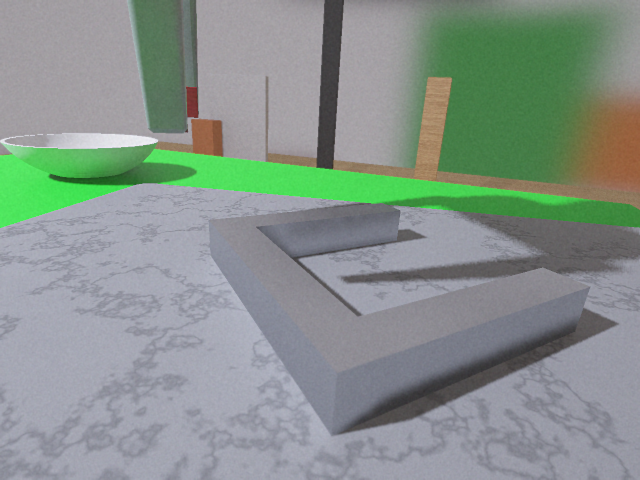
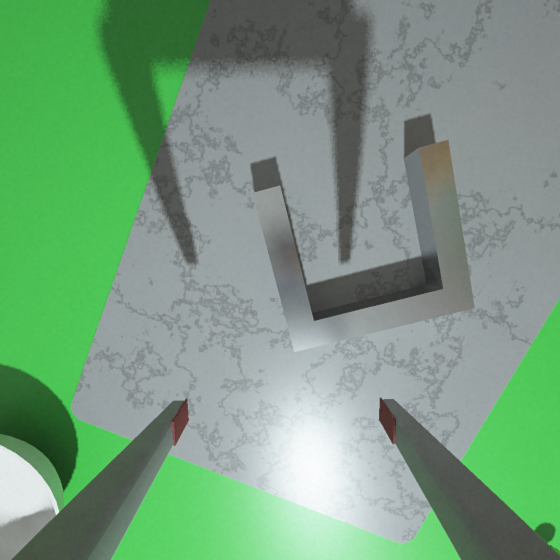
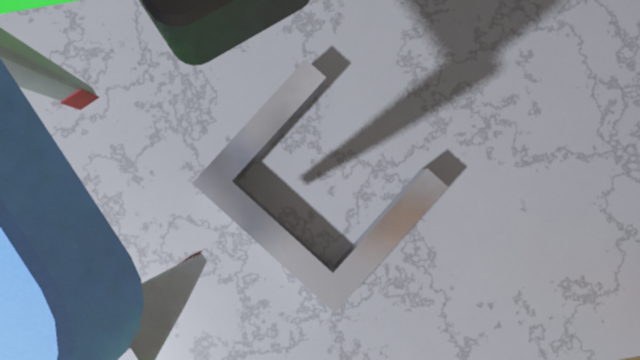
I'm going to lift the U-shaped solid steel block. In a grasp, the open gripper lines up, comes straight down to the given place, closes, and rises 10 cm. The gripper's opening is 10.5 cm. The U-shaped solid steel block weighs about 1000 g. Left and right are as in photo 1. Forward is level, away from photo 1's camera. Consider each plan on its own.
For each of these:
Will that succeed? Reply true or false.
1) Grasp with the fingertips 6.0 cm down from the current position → false
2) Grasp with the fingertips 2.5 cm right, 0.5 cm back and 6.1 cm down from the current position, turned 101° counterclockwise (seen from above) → false
